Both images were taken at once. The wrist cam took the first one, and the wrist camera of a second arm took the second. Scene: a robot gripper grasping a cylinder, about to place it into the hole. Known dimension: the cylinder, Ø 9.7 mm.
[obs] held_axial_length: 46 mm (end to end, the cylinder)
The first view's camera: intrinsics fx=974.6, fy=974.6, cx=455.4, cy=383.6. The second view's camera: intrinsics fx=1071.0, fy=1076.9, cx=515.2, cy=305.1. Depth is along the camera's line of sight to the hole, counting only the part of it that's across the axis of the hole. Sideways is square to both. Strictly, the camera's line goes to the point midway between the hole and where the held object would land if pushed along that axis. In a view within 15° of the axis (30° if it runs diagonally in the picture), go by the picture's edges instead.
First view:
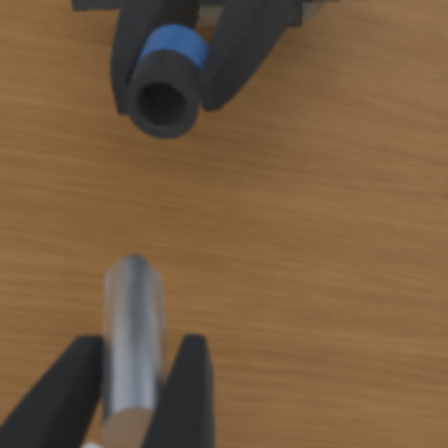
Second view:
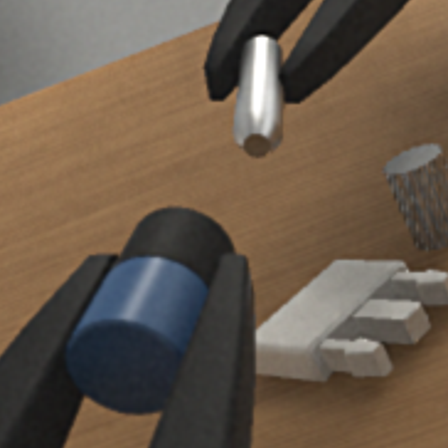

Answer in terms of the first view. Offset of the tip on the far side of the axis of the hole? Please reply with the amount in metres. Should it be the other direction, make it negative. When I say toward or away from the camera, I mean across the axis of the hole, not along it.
0.007
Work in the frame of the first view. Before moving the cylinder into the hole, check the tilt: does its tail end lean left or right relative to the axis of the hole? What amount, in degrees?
right, 9 degrees
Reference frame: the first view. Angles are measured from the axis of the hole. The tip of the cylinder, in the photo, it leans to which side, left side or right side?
left
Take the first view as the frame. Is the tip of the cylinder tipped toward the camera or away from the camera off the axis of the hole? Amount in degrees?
away, 4 degrees
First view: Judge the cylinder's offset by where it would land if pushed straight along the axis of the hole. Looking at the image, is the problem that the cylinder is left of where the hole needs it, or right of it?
It's right of it.
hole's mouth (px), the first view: [161, 106]
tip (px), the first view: [133, 266]
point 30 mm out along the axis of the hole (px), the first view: [140, 170]
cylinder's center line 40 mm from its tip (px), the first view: [136, 405]
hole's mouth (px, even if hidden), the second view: [184, 252]
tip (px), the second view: [257, 145]
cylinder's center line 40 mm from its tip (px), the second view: [262, 67]
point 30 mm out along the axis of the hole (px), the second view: [228, 161]
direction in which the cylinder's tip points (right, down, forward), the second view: [0.17, 0.55, -0.82]
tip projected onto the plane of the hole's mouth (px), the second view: [189, 295]
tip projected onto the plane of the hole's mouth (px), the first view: [171, 139]
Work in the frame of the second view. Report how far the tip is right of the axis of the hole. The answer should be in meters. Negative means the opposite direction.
0.003
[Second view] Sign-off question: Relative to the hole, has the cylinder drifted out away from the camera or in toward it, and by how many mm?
Out away from the camera, 7 mm
